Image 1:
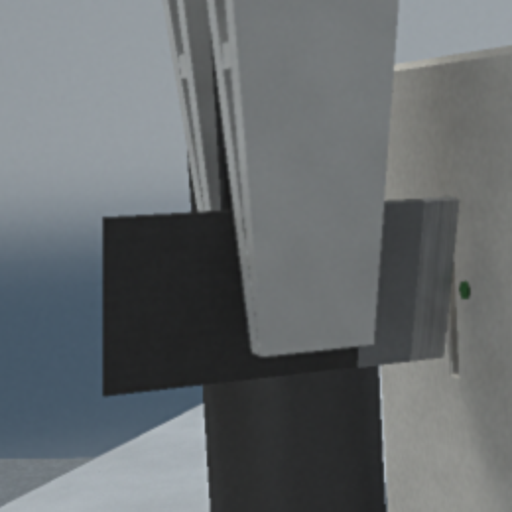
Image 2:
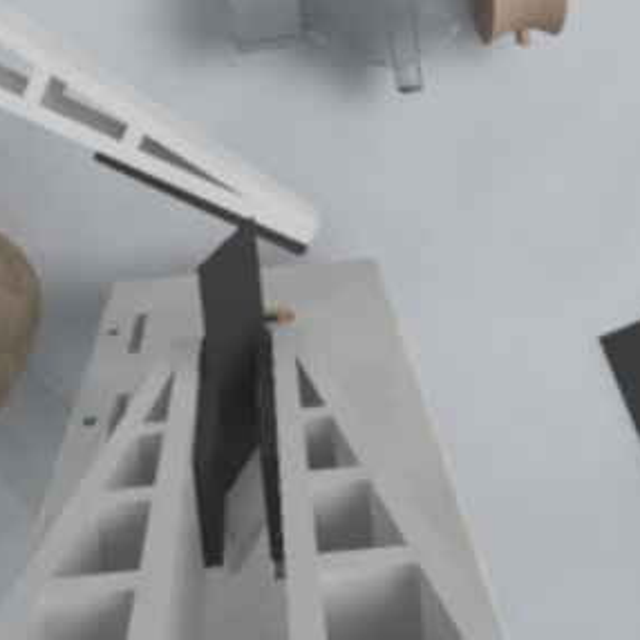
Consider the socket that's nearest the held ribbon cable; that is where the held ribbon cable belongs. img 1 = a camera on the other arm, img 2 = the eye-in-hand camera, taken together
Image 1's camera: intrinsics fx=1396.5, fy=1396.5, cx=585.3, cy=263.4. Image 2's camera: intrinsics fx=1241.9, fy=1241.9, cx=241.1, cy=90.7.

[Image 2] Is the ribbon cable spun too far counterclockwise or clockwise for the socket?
Clockwise
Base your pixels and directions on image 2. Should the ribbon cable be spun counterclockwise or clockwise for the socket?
Counterclockwise
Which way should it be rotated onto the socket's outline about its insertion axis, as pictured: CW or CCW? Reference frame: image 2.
CCW
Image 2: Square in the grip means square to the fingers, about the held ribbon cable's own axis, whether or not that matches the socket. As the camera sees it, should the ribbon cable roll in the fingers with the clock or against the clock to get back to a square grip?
against the clock
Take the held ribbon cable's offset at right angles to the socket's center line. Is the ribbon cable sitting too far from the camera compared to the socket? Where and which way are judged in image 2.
No
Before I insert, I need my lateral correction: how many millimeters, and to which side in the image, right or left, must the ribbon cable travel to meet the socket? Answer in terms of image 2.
2.5 mm, right
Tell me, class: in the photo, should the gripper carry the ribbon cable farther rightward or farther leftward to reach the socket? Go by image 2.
It should carry it farther rightward.
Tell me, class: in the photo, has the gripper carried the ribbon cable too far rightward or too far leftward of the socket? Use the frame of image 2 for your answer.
It has carried it too far leftward.
